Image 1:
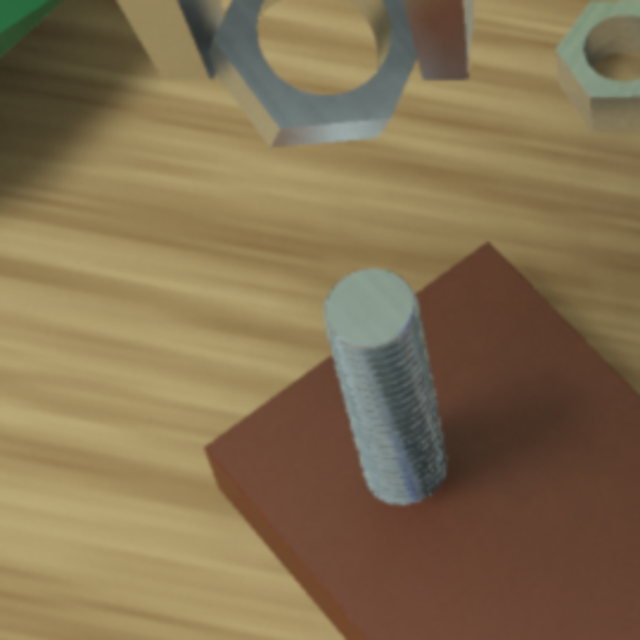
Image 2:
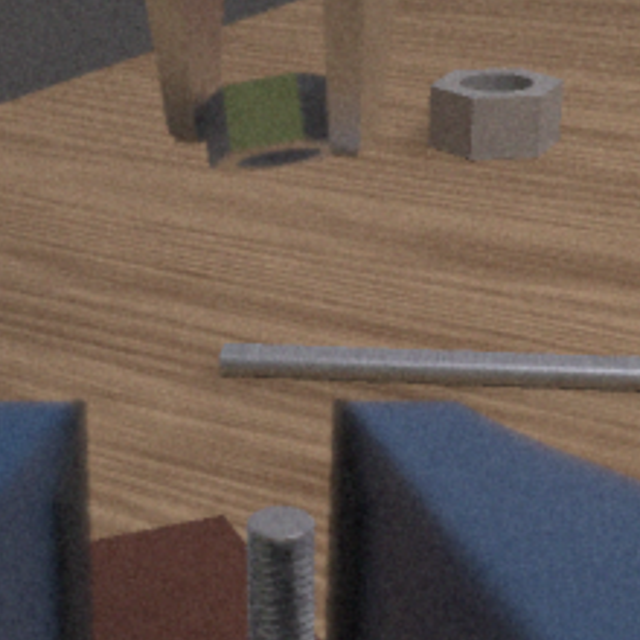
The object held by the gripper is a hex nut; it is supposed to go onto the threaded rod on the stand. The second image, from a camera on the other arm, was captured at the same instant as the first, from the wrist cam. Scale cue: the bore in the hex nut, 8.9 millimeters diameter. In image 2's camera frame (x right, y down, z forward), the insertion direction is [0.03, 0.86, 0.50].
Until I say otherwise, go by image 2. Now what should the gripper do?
Swing the hex nut's top 7° to the right and 26° nearer to the camera, pivoting on its lower end. Shift the hex nut 3.5 mm nearer to the camera. Then guide it straight on.
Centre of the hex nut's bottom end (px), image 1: (313, 53)
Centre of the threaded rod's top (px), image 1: (369, 306)
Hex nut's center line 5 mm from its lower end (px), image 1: (321, 36)
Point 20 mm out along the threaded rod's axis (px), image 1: (340, 175)
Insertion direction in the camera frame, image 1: [0.00, 0.60, 0.80]
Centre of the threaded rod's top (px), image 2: (280, 521)
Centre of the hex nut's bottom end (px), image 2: (279, 157)
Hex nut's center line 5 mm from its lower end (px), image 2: (272, 109)
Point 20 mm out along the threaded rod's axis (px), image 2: (278, 357)
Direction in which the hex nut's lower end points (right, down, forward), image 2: [0.13, 0.99, 0.07]
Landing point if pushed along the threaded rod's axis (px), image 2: (282, 506)
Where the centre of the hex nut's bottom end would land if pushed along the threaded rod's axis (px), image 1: (378, 341)
